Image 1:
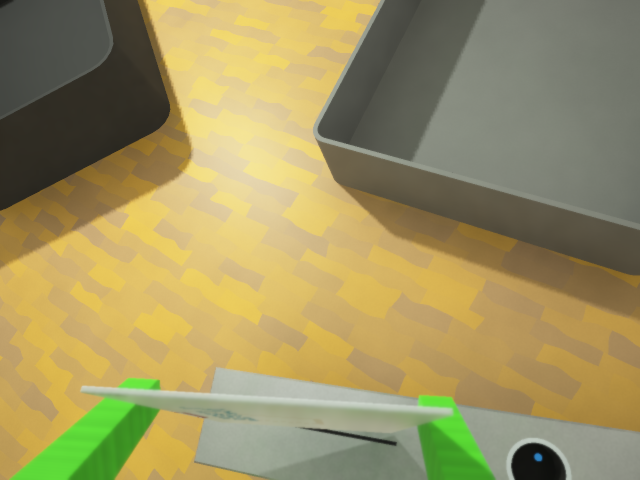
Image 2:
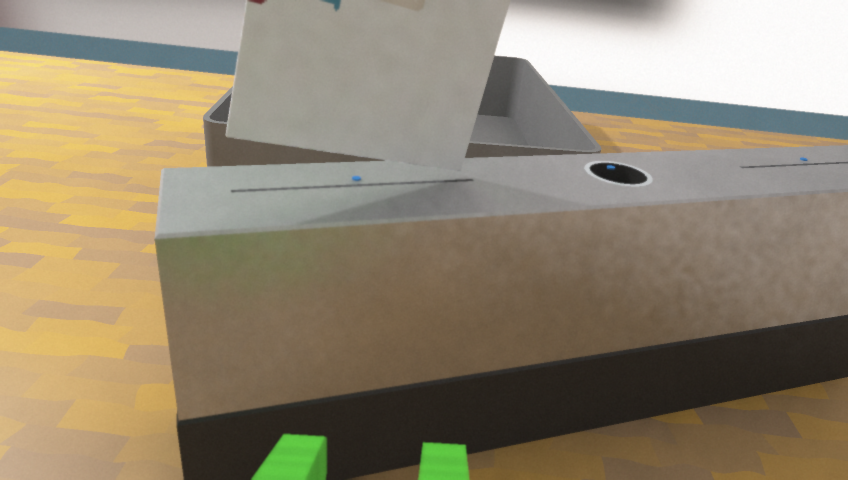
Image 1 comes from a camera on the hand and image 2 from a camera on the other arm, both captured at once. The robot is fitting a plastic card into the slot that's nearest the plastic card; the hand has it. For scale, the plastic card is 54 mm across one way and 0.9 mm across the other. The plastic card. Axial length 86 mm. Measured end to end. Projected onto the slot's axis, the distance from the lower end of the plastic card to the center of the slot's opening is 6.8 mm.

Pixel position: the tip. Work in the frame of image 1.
[305, 426]
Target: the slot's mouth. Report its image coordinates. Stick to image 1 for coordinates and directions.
[314, 428]
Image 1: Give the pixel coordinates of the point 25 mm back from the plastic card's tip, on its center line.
[298, 422]
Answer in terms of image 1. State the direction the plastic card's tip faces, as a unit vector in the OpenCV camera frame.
[0.03, 0.42, 0.91]
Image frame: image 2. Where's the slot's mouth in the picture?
[359, 185]
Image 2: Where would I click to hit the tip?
[354, 155]
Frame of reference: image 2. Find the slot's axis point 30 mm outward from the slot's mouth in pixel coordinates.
[366, 45]
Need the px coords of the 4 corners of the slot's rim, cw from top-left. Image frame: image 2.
[236, 189], [467, 179], [469, 181], [236, 192]
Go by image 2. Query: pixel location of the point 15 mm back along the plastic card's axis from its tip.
[370, 86]
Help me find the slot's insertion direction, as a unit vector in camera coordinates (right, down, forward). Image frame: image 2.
[-0.09, 0.88, 0.47]
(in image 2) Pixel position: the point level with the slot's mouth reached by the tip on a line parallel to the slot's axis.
[353, 184]
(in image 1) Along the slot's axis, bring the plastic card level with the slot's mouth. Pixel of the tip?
[310, 426]
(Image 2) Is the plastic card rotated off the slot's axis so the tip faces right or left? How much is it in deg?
left, 10 degrees
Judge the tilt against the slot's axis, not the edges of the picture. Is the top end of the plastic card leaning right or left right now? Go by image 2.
Right
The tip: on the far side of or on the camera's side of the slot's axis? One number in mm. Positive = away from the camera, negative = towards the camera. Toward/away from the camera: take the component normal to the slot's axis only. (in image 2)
0.3
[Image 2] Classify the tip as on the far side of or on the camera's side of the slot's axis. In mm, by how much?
far side, 0.3 mm
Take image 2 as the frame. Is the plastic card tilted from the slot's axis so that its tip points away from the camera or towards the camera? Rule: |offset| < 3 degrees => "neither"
towards
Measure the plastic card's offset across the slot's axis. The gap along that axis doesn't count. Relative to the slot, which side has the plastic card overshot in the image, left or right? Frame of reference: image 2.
Left
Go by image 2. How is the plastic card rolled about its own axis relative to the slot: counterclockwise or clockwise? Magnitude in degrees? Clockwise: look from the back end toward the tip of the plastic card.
counterclockwise, 6 degrees
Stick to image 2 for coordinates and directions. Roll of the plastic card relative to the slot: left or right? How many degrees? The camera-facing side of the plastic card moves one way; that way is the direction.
right, 6 degrees
